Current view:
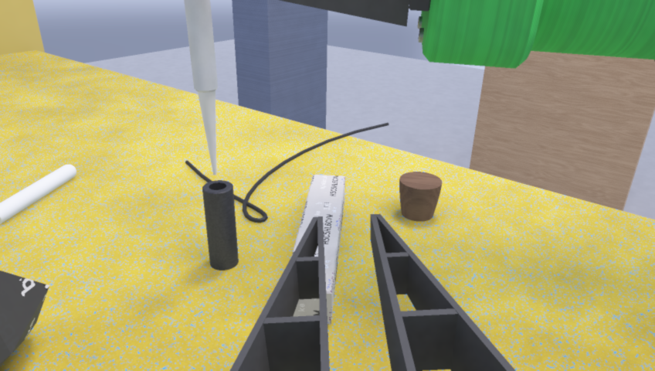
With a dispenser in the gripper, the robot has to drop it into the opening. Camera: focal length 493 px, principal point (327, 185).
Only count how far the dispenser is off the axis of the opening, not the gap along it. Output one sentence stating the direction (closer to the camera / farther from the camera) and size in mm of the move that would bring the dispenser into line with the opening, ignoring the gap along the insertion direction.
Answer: Move it 2 mm farther from the camera.

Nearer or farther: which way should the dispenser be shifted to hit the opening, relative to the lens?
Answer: Farther

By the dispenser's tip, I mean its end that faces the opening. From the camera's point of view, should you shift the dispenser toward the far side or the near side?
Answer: The far side

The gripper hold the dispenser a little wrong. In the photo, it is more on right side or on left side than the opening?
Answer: Left side

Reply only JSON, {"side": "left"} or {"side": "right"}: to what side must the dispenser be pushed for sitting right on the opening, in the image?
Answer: {"side": "right"}
